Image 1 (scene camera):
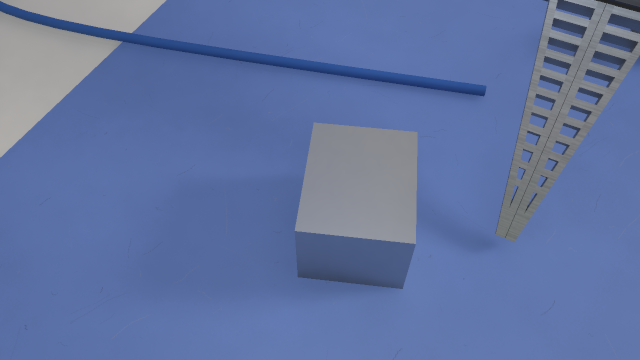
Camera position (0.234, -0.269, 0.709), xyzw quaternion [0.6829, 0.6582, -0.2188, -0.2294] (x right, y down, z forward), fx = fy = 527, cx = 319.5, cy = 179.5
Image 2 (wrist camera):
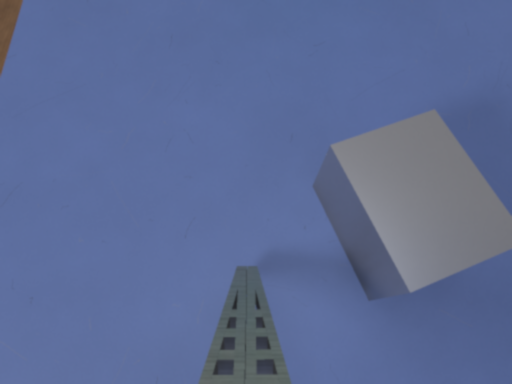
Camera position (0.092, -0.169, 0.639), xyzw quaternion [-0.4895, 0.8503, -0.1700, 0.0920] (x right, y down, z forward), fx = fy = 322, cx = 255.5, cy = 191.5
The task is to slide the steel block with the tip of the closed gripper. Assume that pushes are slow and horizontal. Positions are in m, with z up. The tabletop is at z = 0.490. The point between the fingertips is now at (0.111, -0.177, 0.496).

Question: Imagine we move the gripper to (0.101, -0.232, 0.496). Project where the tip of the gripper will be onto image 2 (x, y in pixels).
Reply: (360, 229)

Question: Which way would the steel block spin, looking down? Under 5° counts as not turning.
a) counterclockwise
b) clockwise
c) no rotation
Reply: c
